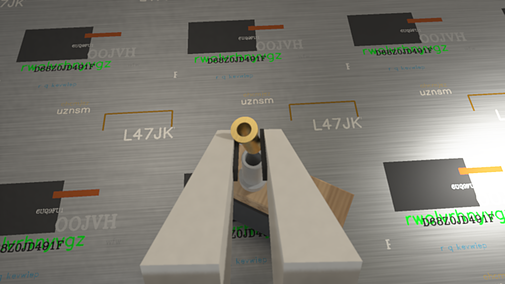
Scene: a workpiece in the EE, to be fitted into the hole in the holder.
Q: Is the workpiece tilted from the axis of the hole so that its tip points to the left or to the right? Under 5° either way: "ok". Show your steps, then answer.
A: Tip at (253, 145)
10 mm back along its center line: (249, 138)
If it were straight, that would be at (253, 135)
The difference has a component of 4.4 px to the left
At about 2.51 px/mm, that's 4.4 / 2.51 = 1.8 mm
Its tail end leans asin(1.8 / 10) = 10° that way, so its tip points to the right
Answer: Right
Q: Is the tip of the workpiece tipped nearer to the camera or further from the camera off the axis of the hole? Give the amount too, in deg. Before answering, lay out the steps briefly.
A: Tip at (253, 145)
10 mm back along its center line: (249, 138)
If it were straight, that would be at (253, 135)
The difference has a component of 2.6 px nearer to the camera
At about 2.26 px/mm, that's 2.6 / 2.26 = 1.2 mm
Its tail end leans asin(1.2 / 10) = 7° that way, so its tip points further from the camera
Answer: 7° further
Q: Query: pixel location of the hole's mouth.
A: (253, 158)
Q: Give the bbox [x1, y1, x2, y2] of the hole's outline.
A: [244, 150, 261, 166]
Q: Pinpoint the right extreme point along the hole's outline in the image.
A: (261, 158)
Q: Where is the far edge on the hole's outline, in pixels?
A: (253, 150)
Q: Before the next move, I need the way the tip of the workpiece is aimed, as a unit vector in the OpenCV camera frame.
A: [0.18, 0.31, 0.93]
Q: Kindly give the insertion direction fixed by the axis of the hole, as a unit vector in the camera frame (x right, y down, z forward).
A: [0.00, 0.42, 0.91]
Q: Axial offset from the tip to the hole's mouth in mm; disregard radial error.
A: 14.2 mm
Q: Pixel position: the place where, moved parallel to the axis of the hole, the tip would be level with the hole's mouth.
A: (253, 158)
